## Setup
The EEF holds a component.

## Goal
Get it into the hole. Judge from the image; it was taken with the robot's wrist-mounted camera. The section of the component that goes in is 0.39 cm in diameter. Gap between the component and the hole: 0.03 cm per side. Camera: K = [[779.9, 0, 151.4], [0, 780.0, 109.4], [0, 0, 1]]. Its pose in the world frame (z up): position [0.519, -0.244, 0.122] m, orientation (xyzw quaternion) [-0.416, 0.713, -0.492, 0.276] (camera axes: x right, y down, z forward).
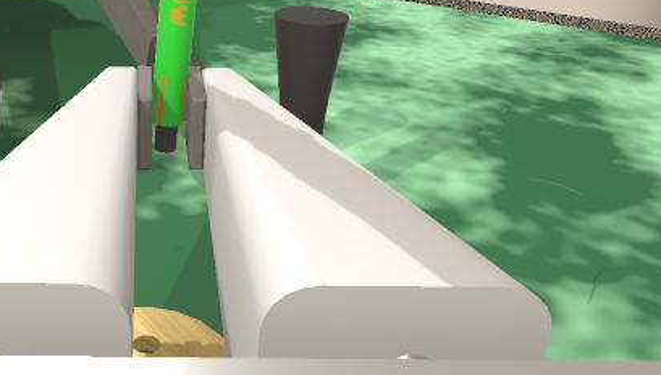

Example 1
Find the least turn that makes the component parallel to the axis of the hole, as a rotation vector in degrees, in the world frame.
[-3, 2, 0]

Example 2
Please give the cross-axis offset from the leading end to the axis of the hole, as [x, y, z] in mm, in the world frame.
[-19.4, 14.4, 0.0]

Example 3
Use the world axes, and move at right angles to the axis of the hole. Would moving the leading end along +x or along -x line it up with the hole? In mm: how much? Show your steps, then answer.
Move right ≈ -2.4 mm, along [-0.51, -0.86, 0.00]
Move to the far side ≈ -24.0 mm, along [0.86, -0.51, 0.00]
x: -2.4 × -0.51 + -24.0 × 0.86 = -19.4 mm
Answer: -x, 19.4 mm

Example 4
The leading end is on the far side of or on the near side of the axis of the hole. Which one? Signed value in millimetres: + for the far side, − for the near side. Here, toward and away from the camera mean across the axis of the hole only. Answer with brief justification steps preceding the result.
Leading end at (164, 148), hole at (146, 344)
Gap along the axis ≈ 23.4 mm
Pushed straight in, it lands at (162, 262)
Its miss has a component of 81.7 px to the far side
Scale that way ≈ 3.4 px/mm
Offset = 81.7 / 3.4 = 24.0 mm
Answer: 24.0

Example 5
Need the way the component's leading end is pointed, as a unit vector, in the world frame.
[0.03, 0.05, -1.00]

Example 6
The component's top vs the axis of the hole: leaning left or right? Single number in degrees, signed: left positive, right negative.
-3

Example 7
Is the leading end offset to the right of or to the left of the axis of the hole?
right

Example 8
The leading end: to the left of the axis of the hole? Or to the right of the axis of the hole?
right

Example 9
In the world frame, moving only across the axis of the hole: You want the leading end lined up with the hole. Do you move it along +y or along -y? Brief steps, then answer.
Move right ≈ -2.4 mm, along [-0.51, -0.86, 0.00]
Move to the far side ≈ -24.0 mm, along [0.86, -0.51, 0.00]
y: -2.4 × -0.86 + -24.0 × -0.51 = 14.3 mm
Answer: +y
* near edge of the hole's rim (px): (146, 353)
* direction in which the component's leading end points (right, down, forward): [-0.08, 0.93, 0.36]
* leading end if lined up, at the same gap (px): (148, 214)
